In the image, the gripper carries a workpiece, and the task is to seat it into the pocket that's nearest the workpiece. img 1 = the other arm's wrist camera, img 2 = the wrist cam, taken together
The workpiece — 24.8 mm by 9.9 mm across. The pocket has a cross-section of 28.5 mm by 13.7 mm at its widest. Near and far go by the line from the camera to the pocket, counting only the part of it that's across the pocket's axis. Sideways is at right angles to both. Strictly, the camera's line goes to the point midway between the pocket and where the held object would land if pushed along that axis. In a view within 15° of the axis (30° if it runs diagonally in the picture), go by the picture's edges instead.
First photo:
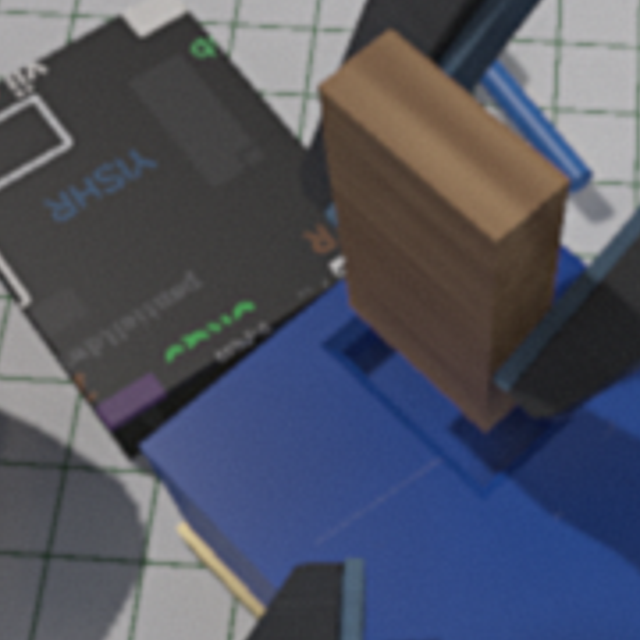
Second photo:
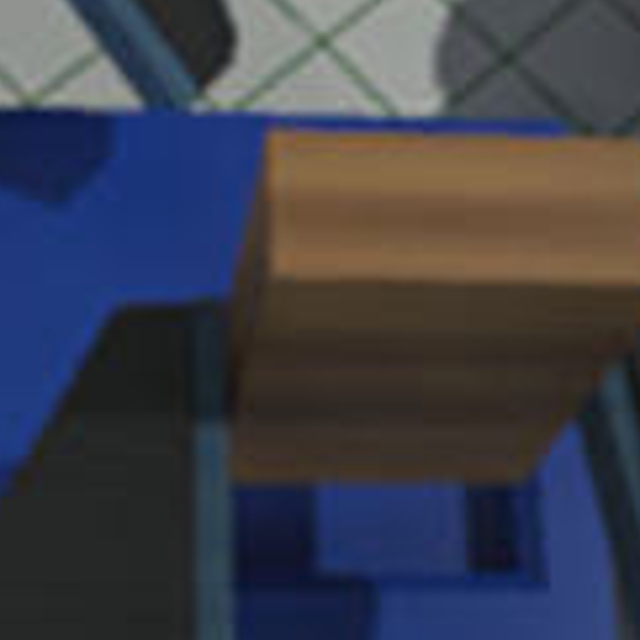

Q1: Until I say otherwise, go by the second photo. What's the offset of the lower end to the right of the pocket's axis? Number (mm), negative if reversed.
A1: -1.6
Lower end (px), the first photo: (444, 344)
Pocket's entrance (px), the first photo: (446, 380)
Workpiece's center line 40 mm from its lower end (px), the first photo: (441, 145)
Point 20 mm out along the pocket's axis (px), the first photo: (445, 306)
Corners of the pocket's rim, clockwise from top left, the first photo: (339, 345), (411, 285), (555, 416), (483, 481)
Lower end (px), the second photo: (366, 424)
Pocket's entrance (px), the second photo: (356, 489)
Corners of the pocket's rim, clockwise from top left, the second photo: (189, 412), (512, 415), (524, 568), (191, 567)
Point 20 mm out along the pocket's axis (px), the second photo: (394, 414)
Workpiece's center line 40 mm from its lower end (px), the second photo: (464, 220)
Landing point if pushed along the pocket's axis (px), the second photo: (342, 475)
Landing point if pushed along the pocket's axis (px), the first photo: (445, 391)
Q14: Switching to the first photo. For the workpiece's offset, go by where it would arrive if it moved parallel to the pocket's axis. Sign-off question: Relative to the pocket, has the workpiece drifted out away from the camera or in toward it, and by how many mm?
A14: In toward the camera, 1.7 mm
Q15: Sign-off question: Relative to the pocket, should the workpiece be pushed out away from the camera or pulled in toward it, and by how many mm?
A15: Out away from the camera, 1.7 mm
